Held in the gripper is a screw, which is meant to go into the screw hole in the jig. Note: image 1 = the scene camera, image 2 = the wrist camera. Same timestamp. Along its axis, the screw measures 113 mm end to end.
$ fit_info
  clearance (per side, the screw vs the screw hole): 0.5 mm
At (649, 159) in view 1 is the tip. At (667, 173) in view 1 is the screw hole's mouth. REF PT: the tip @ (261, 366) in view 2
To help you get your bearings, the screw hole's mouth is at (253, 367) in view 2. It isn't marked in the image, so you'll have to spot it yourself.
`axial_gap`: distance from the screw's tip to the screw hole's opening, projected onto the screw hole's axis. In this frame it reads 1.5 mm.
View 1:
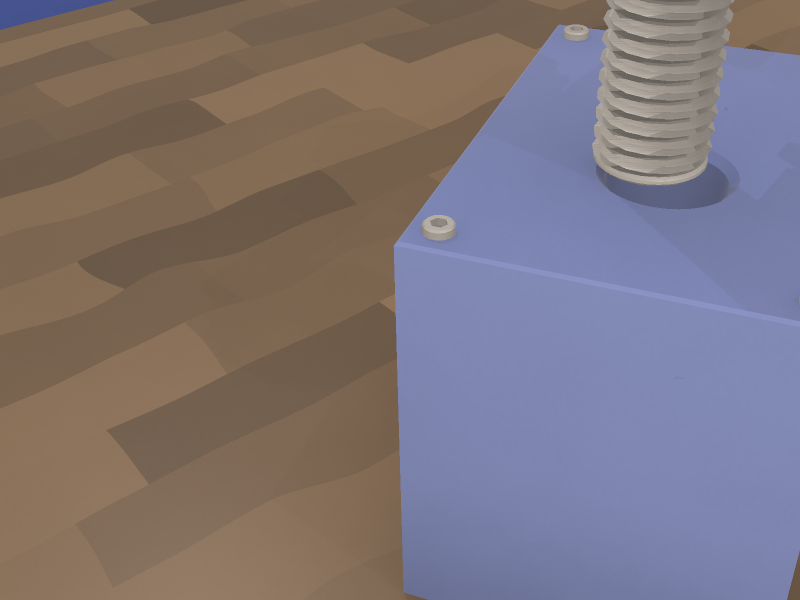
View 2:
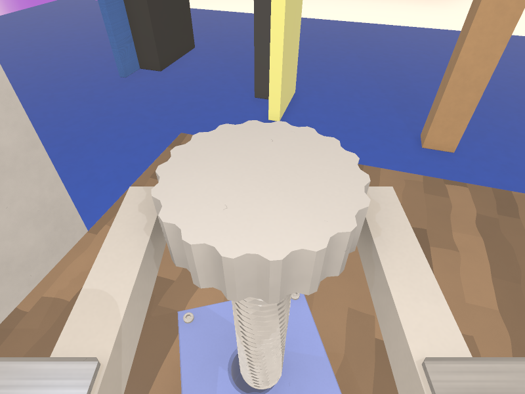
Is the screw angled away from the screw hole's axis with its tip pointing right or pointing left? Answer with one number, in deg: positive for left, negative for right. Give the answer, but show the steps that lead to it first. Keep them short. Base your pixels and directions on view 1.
Tip at (649, 159)
20 mm back along its center line: (663, 49)
If it were straight, that would be at (662, 49)
The difference has a component of 1.0 px right
At about 6.35 px/mm, that's 1.0 / 6.35 = 0.2 mm
Its top leans asin(0.2 / 20) = 1° that way, so its tip points left
Answer: 1
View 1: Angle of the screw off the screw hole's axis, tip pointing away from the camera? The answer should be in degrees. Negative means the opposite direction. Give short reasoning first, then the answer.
If it were straight, the screw would be seen about 62° from end-on
It's seen about 62° from end-on
Its top leans 62 - 62 = 0°
Answer: 0
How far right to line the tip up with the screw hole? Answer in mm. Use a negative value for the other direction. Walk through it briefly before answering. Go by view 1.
Tip at (649, 159), screw hole at (667, 173)
Gap along the axis ≈ 1.5 mm
Pushed straight in, it lands at (648, 167)
Its miss has a component of 19.0 px left
Scale that way ≈ 5.98 px/mm
Offset = 19.0 / 5.98 = 3.2 mm
Answer: 3.2
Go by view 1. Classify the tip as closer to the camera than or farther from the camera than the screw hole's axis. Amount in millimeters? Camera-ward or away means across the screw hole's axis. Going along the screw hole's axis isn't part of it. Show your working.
View 1: tip at (649, 159), screw hole at (667, 173)
View 2: tip at (261, 366), screw hole at (253, 367)
Let g be the gap along the axis, d the offset away from view 1's camera, and s the offset to the right in view 1
s ≈ -3.2 mm
In view 1 it looks 1.9 mm out along the axis: 0.88 g + 0.48 d = 1.9
In view 2 it looks 0.2 mm out along the axis: 0.34 g - 0.89 d - 0.31 s = 0.2
Solving: g = 1.4 mm, d = 1.4 mm
Answer: farther, 1.4 mm
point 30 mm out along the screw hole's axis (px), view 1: (689, 2)
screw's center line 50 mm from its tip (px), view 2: (261, 312)
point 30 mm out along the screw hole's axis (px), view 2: (253, 338)
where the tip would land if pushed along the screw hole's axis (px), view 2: (261, 367)
